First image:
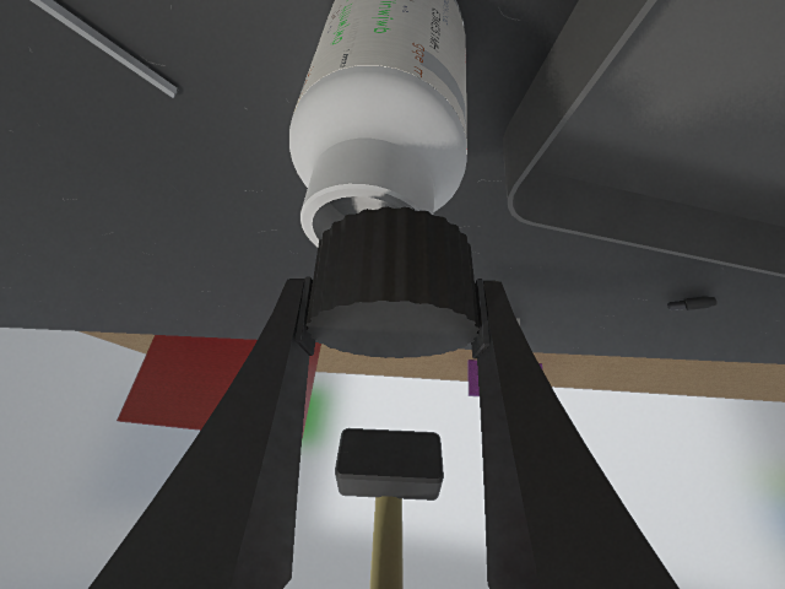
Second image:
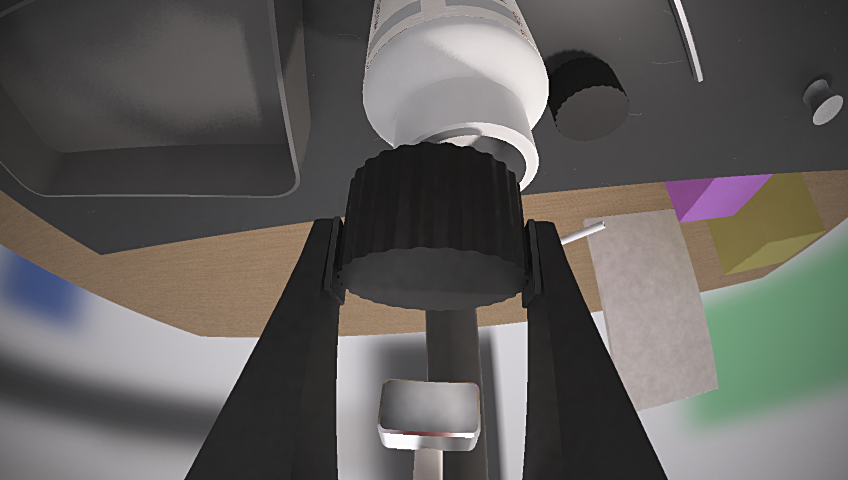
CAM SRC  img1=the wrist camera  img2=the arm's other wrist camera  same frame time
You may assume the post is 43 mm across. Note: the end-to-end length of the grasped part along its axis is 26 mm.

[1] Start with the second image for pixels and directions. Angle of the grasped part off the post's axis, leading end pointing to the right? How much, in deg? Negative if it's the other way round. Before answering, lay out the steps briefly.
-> Leading end at (434, 197)
20 mm back along its center line: (433, 264)
If it were straight, that would be at (439, 264)
The difference has a component of 5.7 px to the left
At about 3.93 px/mm, that's 5.7 / 3.93 = 1.5 mm
Its tail end leans asin(1.5 / 20) = 4° that way, so its leading end points to the right
Final answer: 4
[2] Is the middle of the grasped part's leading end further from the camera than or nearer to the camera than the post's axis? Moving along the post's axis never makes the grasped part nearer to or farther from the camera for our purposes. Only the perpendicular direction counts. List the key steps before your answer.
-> The second image: leading end at (434, 197), post at (467, 175)
The first image: leading end at (394, 258), post at (366, 235)
Let g be the gap along the axis, d the offset away from the second image's camera, and s the offset to the right in the second image
s ≈ -9.7 mm
In the second image it looks 5.0 mm out along the axis: 0.82 g + 0.58 d + 0.03 s = 5.0
In the first image it looks 5.5 mm out along the axis: 0.81 g - 0.56 d + 0.15 s = 5.5
Solving: g = 7.5 mm, d = -1.5 mm
Final answer: nearer
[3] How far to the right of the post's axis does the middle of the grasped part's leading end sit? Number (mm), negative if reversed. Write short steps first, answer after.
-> Leading end at (434, 197), post at (467, 175)
Gap along the axis ≈ 7.6 mm
Pushed straight on, it lands at (433, 175)
Its miss has a component of 33.4 px to the left
Scale that way ≈ 3.44 px/mm
Offset = 33.4 / 3.44 = 9.7 mm
Final answer: -9.7
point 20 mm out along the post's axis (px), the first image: (357, 289)
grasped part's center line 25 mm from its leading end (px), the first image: (392, 333)
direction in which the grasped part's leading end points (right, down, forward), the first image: [0.02, -0.90, 0.44]
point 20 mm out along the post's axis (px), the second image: (474, 236)
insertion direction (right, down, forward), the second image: [-0.05, -0.90, 0.44]
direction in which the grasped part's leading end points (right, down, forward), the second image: [0.02, -0.90, 0.44]
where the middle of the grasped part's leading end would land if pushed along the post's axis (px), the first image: (396, 238)
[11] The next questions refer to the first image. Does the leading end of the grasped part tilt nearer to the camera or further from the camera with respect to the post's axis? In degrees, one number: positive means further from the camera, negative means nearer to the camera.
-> 1
